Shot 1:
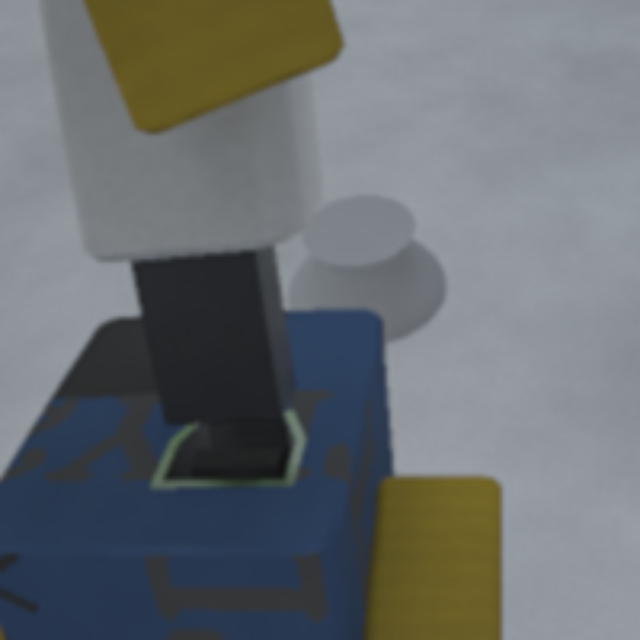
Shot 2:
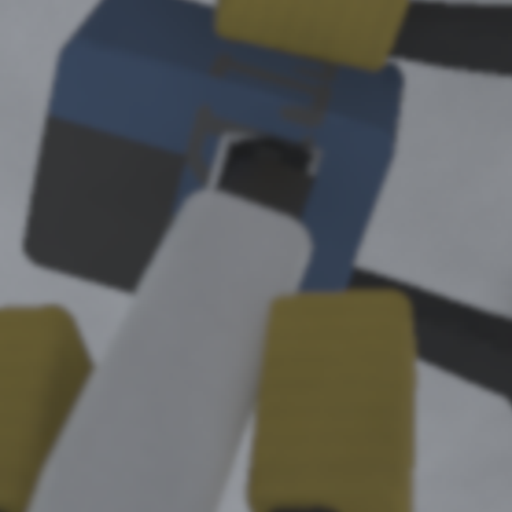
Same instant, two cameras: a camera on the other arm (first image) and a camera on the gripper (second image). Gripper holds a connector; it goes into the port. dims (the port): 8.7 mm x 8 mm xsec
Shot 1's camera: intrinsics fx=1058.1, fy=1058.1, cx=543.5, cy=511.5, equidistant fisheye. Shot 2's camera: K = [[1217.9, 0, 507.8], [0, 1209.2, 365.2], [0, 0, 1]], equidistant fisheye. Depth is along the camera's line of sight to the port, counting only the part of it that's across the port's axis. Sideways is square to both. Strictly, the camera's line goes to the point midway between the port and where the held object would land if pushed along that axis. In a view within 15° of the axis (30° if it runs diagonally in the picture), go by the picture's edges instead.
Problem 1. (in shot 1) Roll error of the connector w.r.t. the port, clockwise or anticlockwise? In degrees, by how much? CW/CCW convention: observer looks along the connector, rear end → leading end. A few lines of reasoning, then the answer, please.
Across its leading end, its midline runs from [182, 401] to [295, 395]
Matched to the port, that would run from [181, 402] to [295, 394]
So it's rolled about 1° clockwise
=> clockwise, 1°
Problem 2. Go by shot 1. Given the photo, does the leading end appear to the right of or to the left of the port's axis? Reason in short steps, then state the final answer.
Leading end at [237, 398], port at [234, 448]
Gap along the axis ≈ 4.6 mm
Pushed straight in, it lands at [247, 455]
Its miss has a component of 11.3 px to the right
Scale that way ≈ 14.22 px/mm
Offset = 11.3 / 14.22 = 0.8 mm
=> right
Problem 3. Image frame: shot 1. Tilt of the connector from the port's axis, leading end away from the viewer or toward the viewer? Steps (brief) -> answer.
If it were straight, the connector would be seen about 60° from end-on
It's seen about 65° from end-on
Its rear end leans 65 - 60 = 5° away from the viewer, so its leading end points toward the viewer
=> toward
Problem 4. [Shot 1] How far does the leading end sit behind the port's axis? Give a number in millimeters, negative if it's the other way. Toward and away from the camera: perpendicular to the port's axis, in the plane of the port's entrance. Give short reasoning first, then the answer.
Shot 1: leading end at [237, 398], port at [234, 448]
Shot 2: leading end at [267, 196], port at [261, 179]
Let g be the gap along the axis, d the offset away from shot 1's camera, and s the offset to the right in shot 1
s ≈ 0.8 mm
In shot 1 it looks 3.2 mm out along the axis: 0.84 g + 0.54 d = 3.2
In shot 2 it looks 1.0 mm across the axis (right is positive): -0.95 d - 0.31 s = 1.0
Solving: g = 4.7 mm, d = -1.3 mm
=> -1.3
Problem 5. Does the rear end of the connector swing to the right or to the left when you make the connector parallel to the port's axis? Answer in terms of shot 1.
right
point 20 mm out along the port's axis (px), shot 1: [192, 176]
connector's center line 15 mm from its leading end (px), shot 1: [199, 182]
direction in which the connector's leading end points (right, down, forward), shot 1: [0.04, 0.83, 0.55]
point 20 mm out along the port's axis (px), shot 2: [224, 296]
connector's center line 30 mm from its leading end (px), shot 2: [172, 408]
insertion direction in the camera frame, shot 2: [-0.02, -0.60, 0.80]
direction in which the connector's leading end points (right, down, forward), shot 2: [0.07, -0.61, 0.79]
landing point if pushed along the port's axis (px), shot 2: [274, 172]
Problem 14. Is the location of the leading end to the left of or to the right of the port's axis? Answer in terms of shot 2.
right
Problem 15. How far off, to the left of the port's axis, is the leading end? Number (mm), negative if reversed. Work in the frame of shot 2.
-1.0
